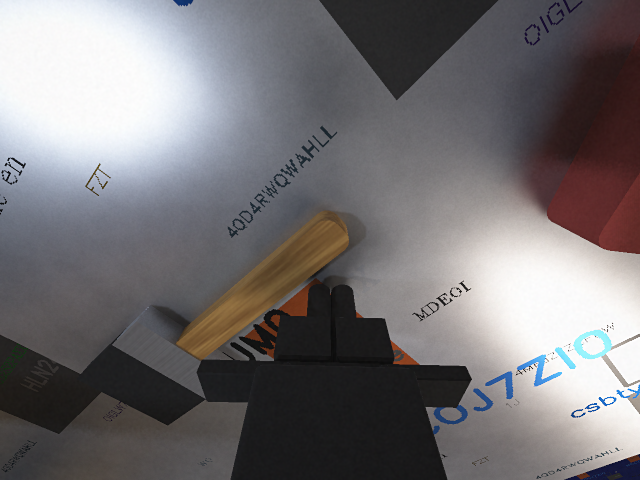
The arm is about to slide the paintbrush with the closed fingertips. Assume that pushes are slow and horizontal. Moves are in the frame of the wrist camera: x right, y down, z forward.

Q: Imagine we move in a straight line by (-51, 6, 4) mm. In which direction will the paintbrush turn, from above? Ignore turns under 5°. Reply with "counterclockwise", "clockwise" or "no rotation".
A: counterclockwise

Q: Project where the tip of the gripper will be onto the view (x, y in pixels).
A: (235, 308)

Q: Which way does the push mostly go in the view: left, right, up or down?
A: left

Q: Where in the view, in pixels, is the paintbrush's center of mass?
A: (189, 346)

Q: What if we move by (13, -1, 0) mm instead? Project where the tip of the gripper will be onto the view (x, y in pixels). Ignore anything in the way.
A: (354, 296)

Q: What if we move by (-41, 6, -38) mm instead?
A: (227, 333)
